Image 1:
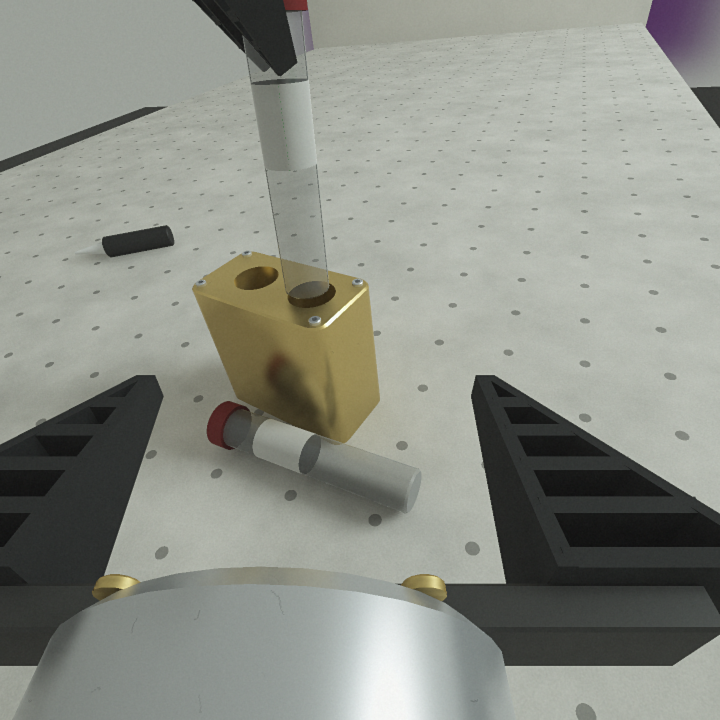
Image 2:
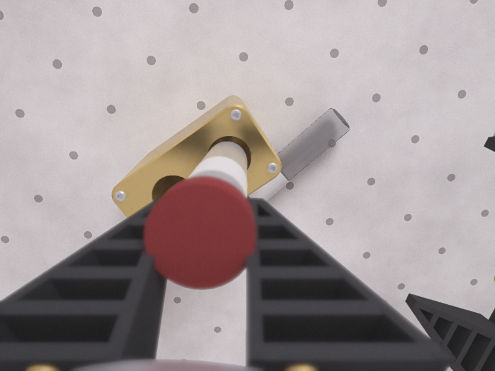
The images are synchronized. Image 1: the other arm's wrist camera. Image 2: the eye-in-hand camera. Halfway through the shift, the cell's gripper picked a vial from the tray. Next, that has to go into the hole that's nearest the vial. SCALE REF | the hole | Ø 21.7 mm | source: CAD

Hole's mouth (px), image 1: x=311, y=293
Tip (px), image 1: x=307, y=289
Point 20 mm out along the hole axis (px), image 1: x=303, y=253
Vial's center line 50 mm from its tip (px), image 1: x=291, y=170
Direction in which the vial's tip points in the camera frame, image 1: [0.05, 0.80, 0.60]
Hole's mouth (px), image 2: x=229, y=157
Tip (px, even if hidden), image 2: x=227, y=161
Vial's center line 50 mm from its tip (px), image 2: x=219, y=182
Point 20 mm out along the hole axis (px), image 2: x=229, y=167
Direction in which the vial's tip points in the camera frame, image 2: [0.00, -0.22, 0.98]
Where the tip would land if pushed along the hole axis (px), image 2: x=227, y=160
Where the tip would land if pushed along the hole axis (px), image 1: x=308, y=293
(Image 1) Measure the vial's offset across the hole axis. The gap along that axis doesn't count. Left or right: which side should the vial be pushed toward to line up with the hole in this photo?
right
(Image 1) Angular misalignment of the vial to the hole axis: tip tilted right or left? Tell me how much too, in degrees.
Left, 4°
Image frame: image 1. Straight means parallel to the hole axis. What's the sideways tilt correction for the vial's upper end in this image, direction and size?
Left, 4°
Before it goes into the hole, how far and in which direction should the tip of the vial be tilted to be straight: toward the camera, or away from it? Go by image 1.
4° away from the camera
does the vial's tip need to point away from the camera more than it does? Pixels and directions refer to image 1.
yes
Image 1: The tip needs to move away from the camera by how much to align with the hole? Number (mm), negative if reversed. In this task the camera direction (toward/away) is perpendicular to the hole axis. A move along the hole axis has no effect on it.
-1
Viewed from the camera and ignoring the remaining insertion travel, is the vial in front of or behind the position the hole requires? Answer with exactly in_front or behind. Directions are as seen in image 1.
behind
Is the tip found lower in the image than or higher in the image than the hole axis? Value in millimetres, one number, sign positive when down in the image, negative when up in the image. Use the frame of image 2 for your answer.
1
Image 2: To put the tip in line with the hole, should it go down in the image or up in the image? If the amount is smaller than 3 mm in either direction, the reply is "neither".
neither
